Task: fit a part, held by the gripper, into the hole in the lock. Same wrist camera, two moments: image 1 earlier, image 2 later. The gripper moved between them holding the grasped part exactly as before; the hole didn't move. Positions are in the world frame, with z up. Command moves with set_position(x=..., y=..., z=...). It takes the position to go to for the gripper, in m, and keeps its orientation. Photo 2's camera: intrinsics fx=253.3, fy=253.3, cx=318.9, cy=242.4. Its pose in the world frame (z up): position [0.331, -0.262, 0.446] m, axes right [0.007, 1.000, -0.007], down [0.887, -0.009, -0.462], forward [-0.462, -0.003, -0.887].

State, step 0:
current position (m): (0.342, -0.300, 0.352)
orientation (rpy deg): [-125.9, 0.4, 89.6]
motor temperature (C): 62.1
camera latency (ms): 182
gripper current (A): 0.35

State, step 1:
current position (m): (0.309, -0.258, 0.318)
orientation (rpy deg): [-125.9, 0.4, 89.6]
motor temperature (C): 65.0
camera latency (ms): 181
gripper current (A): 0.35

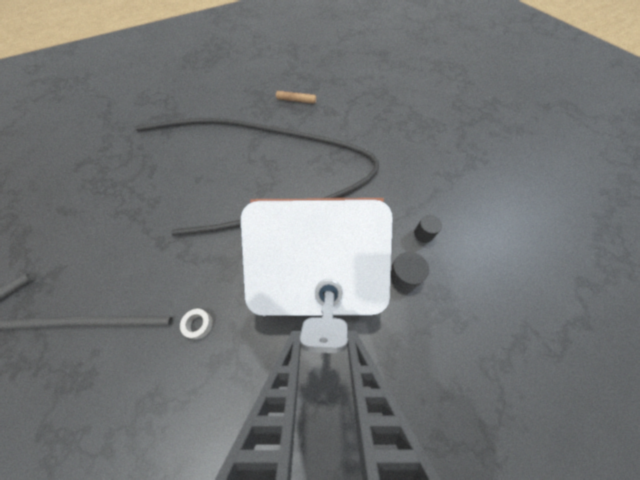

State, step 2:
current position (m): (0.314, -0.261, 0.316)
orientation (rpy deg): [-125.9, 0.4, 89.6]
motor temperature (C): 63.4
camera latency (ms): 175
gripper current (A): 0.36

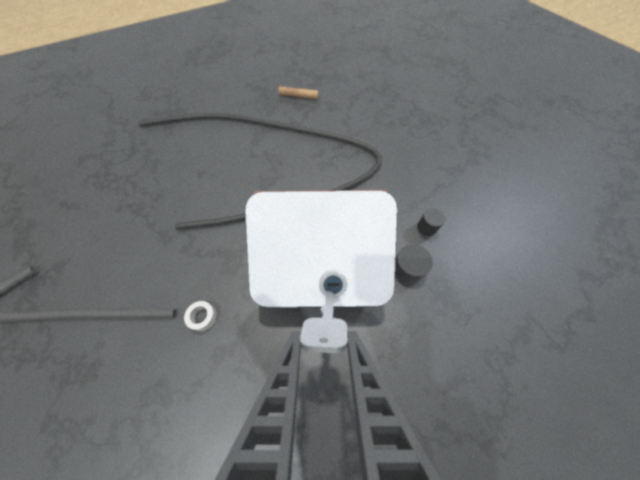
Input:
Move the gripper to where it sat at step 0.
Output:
set_position(x=0.342, y=-0.300, z=0.352)
